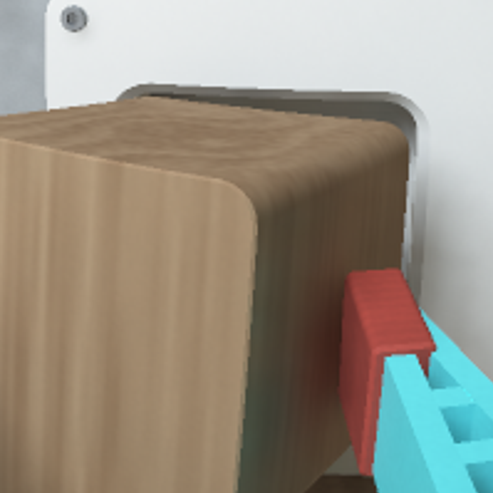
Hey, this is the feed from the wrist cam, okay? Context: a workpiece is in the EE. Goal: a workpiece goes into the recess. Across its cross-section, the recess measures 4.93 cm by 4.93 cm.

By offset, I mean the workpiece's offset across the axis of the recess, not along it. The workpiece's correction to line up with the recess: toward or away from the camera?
Away

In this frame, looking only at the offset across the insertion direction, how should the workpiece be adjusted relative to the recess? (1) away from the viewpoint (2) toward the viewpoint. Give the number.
1

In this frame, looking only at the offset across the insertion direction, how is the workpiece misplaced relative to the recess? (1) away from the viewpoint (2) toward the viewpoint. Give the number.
2

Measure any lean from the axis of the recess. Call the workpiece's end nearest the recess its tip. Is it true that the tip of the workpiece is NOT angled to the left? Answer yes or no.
yes

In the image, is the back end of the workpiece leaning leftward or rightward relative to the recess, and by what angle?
Leftward, 19°

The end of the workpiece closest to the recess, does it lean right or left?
It leans right.
